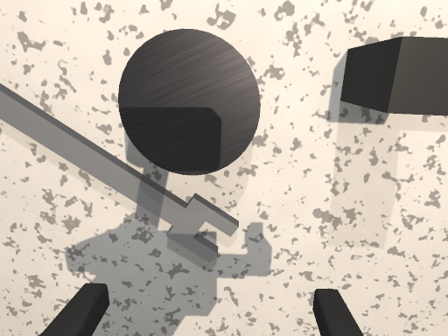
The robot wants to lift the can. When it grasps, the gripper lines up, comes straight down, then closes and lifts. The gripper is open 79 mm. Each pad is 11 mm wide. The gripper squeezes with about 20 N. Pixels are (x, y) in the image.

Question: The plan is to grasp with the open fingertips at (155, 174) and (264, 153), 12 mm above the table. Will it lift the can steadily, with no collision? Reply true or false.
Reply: false
